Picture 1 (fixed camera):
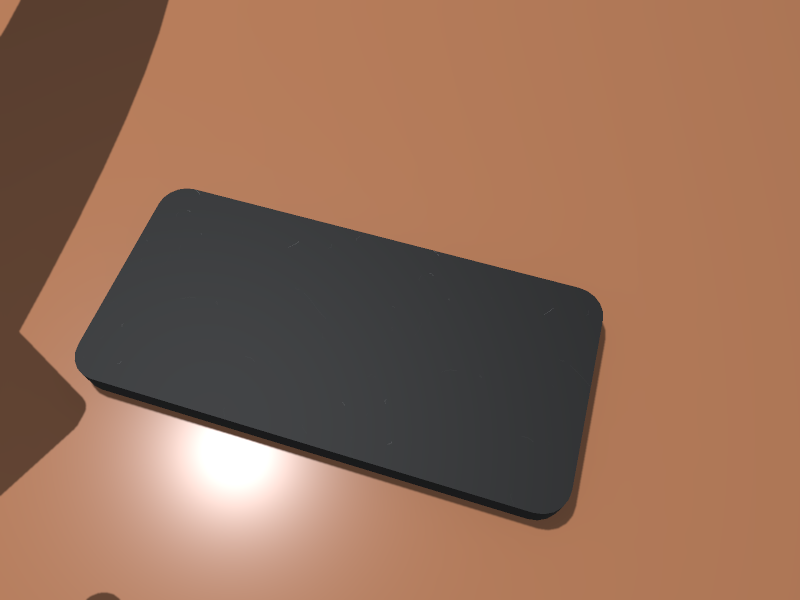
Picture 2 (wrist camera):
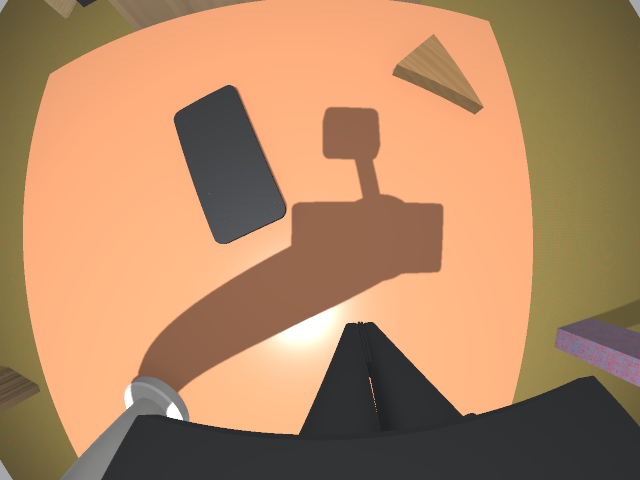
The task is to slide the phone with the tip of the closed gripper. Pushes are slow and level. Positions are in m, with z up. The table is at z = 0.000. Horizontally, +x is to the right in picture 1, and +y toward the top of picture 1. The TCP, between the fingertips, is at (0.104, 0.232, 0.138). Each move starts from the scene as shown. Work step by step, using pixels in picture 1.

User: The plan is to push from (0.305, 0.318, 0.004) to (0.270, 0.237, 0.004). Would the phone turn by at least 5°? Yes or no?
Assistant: Center of mass: (344, 337)
Path: (440, 152) to (340, 346)
The line of the push goes through the center of mass.
That leaves almost no lever to turn it.
Answer: No

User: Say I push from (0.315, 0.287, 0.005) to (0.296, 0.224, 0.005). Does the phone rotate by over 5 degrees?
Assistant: Center of mass: (344, 337)
Path: (469, 219) to (419, 382)
Looking along the push, its line passes 0.028 m left of the center of mass.
Pushing on the left turns it clockwise.
Answer: Yes.

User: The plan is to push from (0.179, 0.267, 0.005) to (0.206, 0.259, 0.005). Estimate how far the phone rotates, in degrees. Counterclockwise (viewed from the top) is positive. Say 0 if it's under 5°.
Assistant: Center of mass: (344, 337)
Path: (81, 264) to (154, 284)
The line of the push goes through the center of mass.
That leaves almost no lever to turn it.
Answer: 0

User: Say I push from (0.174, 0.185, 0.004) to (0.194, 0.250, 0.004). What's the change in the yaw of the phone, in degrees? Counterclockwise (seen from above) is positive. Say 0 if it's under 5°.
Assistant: Center of mass: (344, 337)
Path: (4, 507) to (114, 310)
Looking along the push, its line passes 0.077 m left of the center of mass.
Pushing on the left turns it clockwise.
Answer: -15

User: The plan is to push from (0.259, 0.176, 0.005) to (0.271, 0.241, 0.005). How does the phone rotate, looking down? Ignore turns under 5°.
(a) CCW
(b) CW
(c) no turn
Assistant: Center of mass: (344, 337)
Path: (292, 538) to (343, 333)
The line of the push goes through the center of mass.
That leaves almost no lever to turn it.
Answer: c

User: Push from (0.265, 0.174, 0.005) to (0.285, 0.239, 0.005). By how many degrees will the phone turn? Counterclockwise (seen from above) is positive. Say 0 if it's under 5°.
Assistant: Center of mass: (344, 337)
Path: (313, 546) to (384, 339)
Looking along the push, its line passes 0.013 m right of the center of mass.
Pushing on the right turns it counterclockwise.
Answer: 21

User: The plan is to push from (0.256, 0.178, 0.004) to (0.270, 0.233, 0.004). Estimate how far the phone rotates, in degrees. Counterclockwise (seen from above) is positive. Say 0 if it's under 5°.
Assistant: Center of mass: (344, 337)
Path: (283, 534) to (339, 355)
The line of the push goes through the center of mass.
That leaves almost no lever to turn it.
Answer: 0
